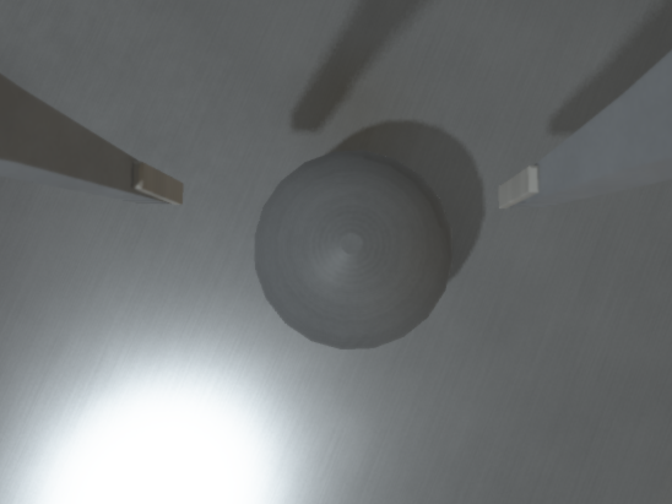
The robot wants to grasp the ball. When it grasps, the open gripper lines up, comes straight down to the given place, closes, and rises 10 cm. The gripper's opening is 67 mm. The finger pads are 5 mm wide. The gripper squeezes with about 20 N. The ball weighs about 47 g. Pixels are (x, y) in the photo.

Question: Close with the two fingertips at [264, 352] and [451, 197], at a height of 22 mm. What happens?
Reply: It's held firmly, and lifts cleanly.
